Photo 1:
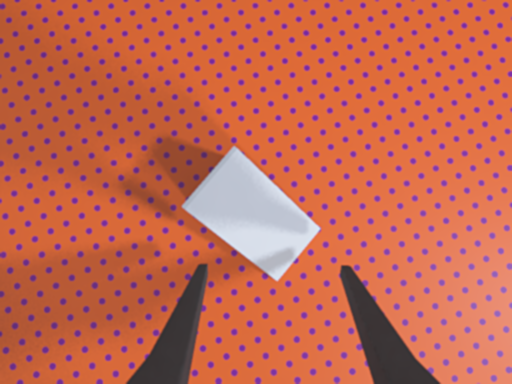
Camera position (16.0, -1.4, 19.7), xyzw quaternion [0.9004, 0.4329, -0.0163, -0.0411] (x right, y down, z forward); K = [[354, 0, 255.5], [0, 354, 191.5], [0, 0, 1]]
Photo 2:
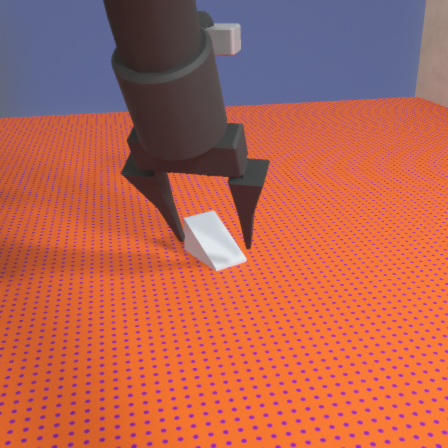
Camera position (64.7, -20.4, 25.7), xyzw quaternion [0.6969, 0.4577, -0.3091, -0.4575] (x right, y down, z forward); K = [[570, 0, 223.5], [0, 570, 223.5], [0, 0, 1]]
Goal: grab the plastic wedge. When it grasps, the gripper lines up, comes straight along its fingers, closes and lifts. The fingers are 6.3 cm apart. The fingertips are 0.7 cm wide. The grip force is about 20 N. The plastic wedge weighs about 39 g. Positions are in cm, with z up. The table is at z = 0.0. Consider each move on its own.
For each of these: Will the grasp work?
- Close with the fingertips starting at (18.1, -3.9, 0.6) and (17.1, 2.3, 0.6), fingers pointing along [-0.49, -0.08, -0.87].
Yes.
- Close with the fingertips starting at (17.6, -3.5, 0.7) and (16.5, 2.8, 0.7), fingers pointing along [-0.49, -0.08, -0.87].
Yes.
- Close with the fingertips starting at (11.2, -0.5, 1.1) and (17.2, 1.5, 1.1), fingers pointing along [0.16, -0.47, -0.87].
No.
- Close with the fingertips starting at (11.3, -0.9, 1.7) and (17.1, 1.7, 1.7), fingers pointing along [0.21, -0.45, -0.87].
No.
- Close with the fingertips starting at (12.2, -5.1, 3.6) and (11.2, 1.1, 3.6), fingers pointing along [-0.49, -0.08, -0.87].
No.
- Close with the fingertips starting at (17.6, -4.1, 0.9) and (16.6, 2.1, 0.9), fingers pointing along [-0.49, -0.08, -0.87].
Yes.
